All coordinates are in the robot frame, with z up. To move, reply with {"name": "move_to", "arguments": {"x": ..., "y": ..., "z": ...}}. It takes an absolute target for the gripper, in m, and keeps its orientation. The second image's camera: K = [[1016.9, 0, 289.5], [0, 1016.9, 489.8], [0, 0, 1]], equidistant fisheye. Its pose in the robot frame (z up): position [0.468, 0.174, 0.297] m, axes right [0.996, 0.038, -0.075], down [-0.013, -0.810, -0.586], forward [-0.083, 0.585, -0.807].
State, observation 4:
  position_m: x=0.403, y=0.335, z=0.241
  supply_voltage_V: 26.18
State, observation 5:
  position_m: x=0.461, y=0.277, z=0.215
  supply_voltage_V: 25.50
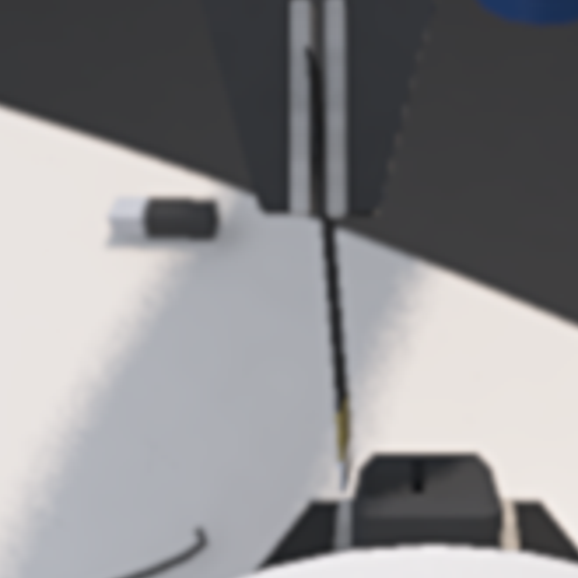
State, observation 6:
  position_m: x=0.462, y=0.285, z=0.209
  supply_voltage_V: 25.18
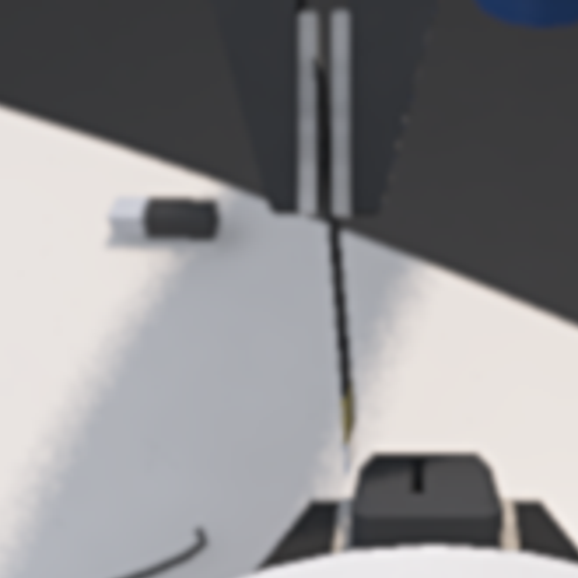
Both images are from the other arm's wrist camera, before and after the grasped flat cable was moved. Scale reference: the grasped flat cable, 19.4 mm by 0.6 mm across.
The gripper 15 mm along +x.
{"name": "move_to", "arguments": {"x": 0.477, "y": 0.285, "z": 0.209}}
